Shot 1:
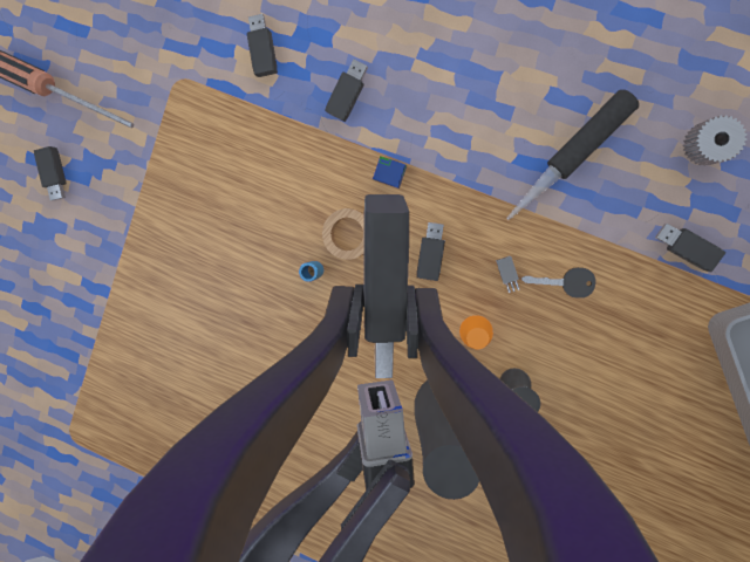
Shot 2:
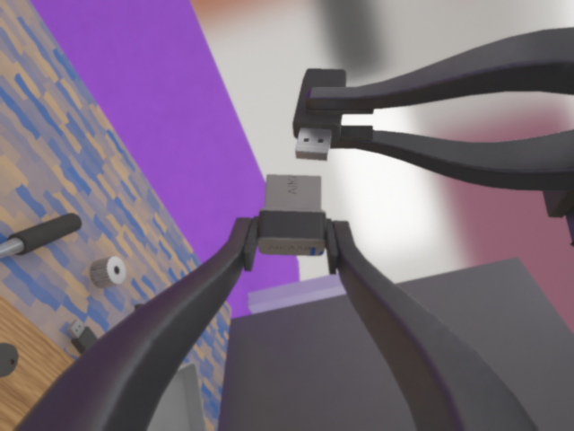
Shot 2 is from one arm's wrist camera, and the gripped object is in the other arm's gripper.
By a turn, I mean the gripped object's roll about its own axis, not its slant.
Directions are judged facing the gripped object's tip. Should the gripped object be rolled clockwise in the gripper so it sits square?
No

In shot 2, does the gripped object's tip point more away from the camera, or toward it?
Toward
